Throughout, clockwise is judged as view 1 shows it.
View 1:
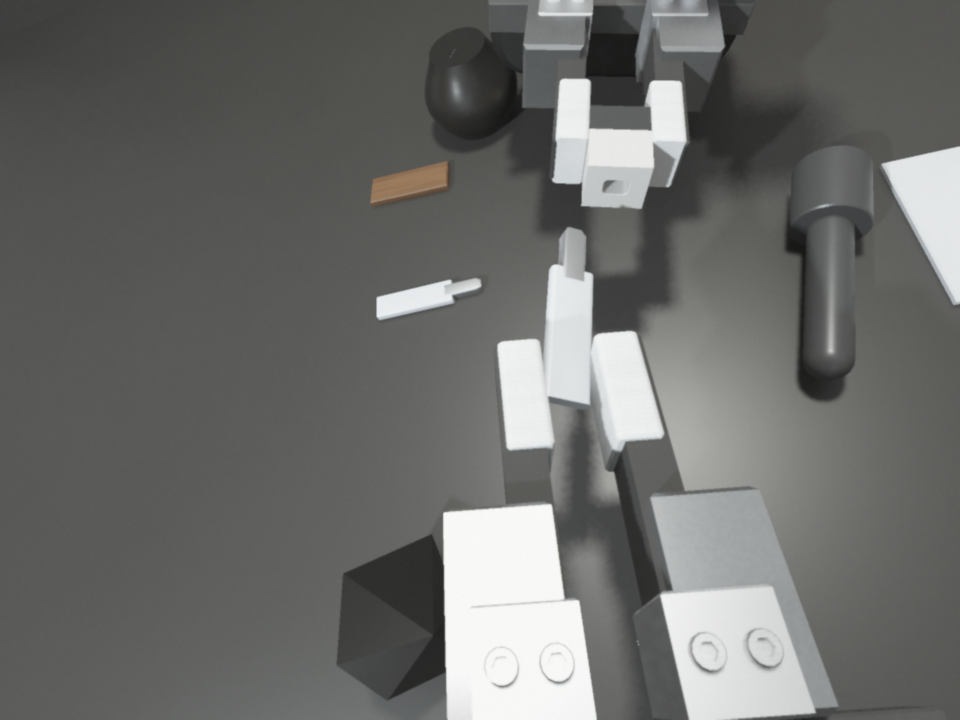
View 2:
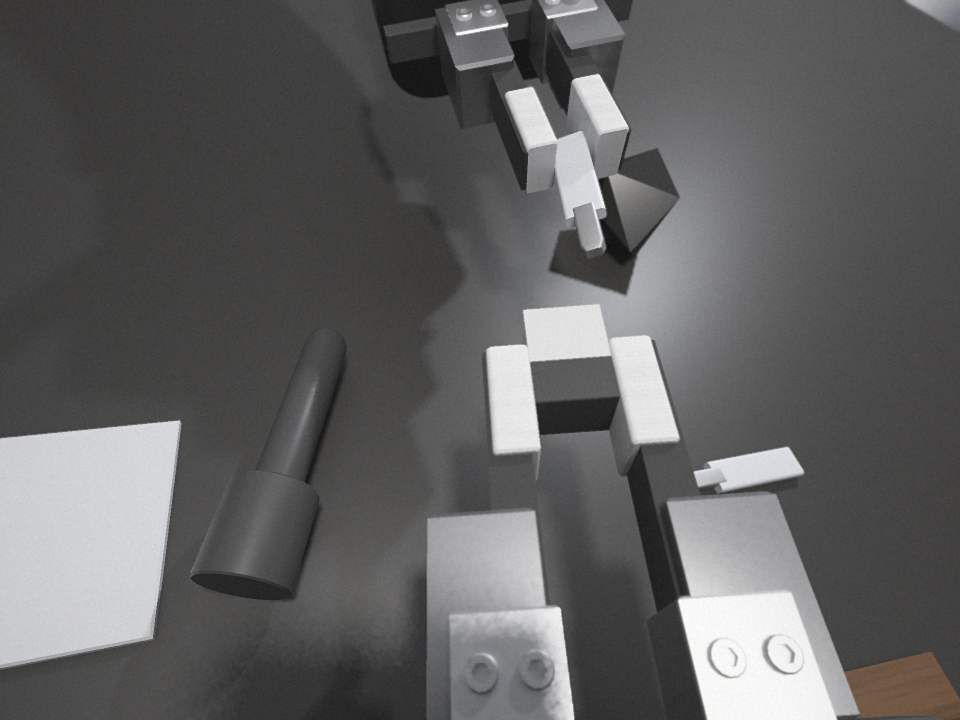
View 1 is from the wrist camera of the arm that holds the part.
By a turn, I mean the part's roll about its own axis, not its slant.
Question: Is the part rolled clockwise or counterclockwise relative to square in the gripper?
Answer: clockwise
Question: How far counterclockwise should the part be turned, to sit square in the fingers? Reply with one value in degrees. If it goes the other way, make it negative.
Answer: 17
